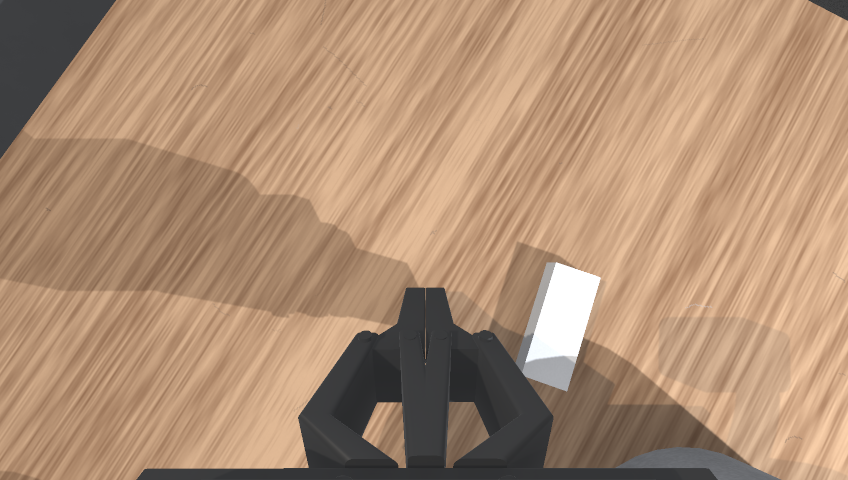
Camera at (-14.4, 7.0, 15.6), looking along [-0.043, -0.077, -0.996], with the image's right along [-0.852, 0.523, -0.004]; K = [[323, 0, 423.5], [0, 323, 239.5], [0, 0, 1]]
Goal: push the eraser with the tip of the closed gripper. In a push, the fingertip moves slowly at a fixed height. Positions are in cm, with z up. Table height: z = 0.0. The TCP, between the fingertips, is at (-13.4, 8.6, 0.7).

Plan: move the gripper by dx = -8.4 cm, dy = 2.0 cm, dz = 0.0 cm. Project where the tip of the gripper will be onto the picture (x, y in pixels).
(604, 251)

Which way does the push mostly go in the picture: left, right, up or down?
right

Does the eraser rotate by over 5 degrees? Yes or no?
Yes

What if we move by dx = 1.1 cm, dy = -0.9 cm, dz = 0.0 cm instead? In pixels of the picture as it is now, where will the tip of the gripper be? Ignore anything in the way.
(393, 306)

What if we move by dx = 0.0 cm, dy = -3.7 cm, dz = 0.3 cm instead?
(382, 239)

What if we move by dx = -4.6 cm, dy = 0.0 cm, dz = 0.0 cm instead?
(511, 256)
